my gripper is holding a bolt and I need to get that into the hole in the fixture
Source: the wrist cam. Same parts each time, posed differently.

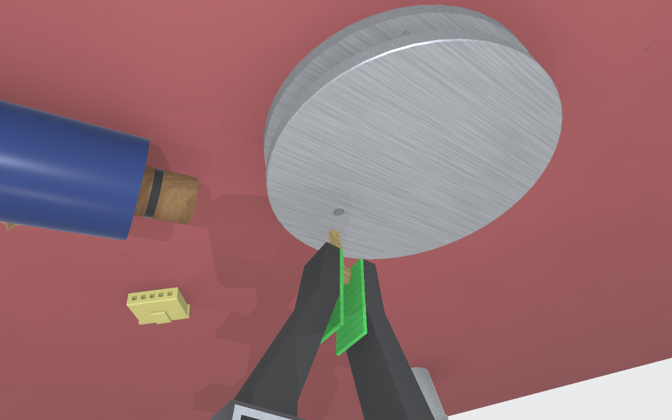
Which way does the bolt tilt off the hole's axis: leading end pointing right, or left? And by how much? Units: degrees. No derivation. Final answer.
Right, 1 degree
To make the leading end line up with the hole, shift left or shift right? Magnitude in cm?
Right, 0.3 cm
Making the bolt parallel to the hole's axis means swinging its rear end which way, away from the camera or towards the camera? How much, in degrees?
Away, 19 degrees

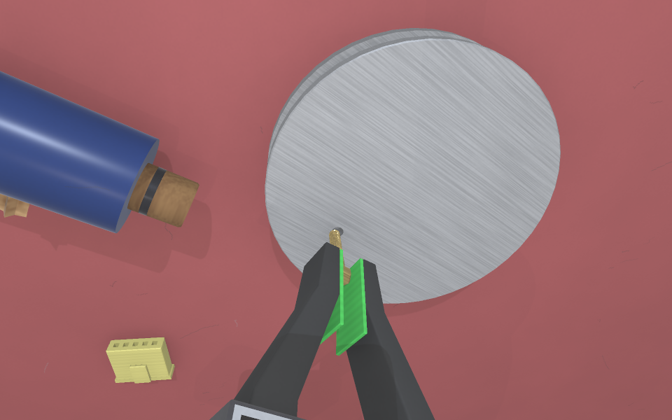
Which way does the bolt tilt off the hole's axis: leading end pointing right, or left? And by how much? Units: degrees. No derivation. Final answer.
Right, 1 degree
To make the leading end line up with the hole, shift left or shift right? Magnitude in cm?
Right, 0.1 cm
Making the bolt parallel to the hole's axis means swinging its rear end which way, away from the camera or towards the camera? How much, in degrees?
0 degrees

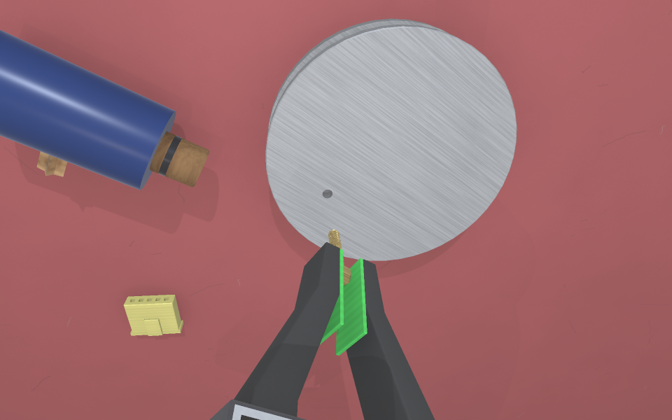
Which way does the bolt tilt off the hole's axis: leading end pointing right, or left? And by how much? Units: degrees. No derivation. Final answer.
0 degrees
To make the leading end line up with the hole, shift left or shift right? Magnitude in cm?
0.0 cm
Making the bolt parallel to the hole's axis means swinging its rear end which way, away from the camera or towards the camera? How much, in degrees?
0 degrees

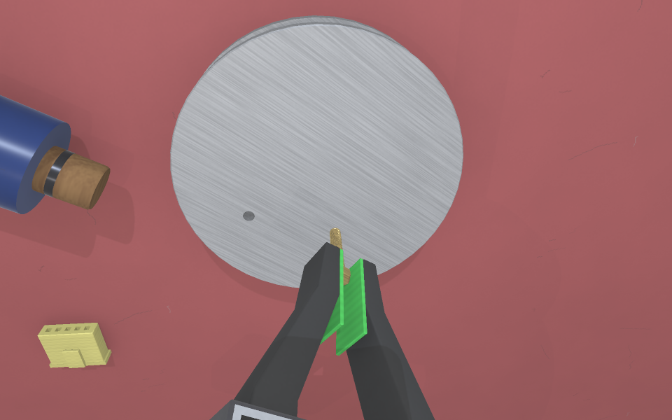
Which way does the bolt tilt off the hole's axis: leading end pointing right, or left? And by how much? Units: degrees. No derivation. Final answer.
Right, 2 degrees
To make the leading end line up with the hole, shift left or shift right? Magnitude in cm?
Left, 3.1 cm
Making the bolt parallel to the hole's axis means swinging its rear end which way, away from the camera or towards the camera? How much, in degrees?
Towards, 3 degrees

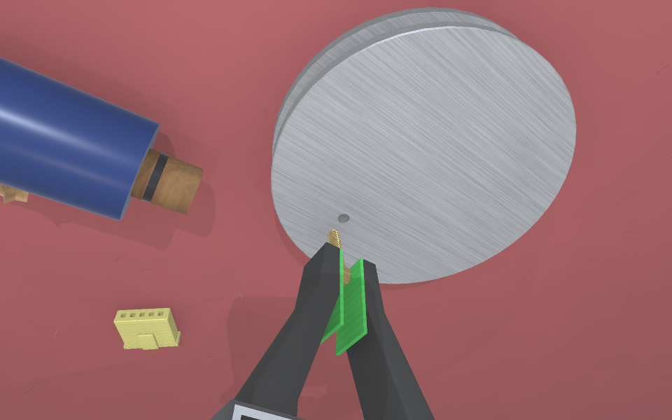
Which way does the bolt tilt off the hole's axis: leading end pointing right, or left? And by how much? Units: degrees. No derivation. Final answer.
Left, 1 degree
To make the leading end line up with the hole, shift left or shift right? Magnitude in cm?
Right, 0.4 cm
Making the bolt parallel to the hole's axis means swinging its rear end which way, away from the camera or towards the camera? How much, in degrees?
Away, 7 degrees

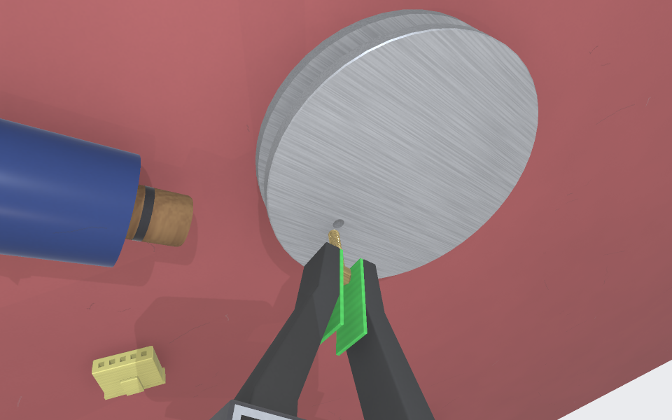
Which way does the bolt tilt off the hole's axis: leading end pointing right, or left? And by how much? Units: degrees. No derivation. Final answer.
Right, 10 degrees
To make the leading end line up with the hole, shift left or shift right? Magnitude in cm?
Right, 0.3 cm
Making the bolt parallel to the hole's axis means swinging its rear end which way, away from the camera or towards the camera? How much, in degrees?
Away, 13 degrees
